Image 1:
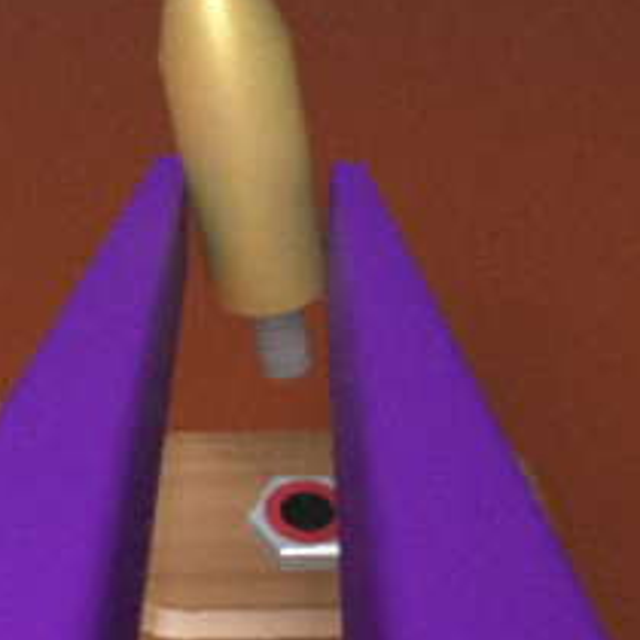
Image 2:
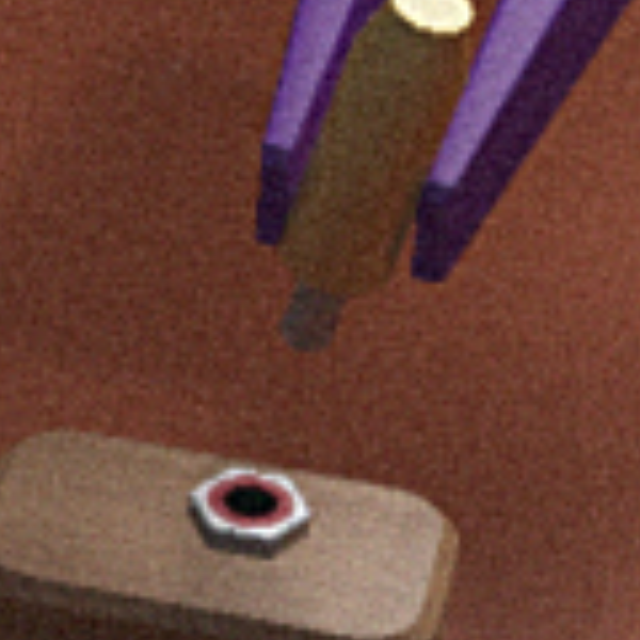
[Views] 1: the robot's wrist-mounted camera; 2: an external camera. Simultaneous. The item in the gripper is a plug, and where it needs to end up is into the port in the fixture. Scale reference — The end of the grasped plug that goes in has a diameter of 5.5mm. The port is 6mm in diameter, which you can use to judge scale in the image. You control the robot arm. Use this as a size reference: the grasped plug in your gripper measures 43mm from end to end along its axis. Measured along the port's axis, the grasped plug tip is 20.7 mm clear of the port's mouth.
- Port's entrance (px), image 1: [307, 511]
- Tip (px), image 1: [287, 368]
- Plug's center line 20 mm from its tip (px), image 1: [254, 201]
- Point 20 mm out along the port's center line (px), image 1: [317, 368]
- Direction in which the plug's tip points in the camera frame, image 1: [0.19, 0.87, 0.45]
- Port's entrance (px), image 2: [250, 502]
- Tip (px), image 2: [302, 340]
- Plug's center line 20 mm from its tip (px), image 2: [360, 189]
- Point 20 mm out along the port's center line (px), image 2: [270, 344]
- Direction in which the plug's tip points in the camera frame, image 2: [-0.22, 0.69, 0.69]
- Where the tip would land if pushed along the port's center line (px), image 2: [281, 503]
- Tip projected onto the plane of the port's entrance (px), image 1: [279, 517]
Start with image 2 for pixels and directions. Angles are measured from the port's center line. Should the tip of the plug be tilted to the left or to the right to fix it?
The tip should be tilted to the right.
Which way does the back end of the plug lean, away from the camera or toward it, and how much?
Toward the camera, 3 degrees.
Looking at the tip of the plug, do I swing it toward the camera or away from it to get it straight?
Toward
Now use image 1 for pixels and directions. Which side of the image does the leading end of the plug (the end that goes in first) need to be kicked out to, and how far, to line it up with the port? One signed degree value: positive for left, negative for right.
12°
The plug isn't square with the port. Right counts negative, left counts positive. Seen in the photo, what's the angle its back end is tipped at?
12°
